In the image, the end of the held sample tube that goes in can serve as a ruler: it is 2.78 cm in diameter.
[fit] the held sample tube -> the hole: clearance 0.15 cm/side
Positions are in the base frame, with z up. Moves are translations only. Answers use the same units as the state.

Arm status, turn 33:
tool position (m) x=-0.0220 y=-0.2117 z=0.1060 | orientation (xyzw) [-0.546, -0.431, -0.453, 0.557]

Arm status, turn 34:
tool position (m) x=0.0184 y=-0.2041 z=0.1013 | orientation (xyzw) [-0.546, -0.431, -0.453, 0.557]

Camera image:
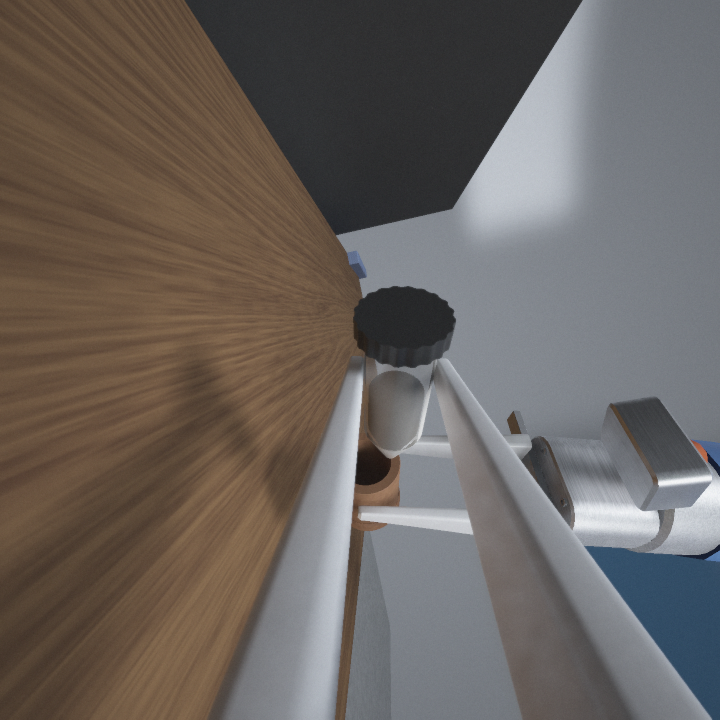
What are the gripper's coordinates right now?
x=0.0184 y=-0.2041 z=0.1013
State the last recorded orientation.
[-0.546, -0.431, -0.453, 0.557]
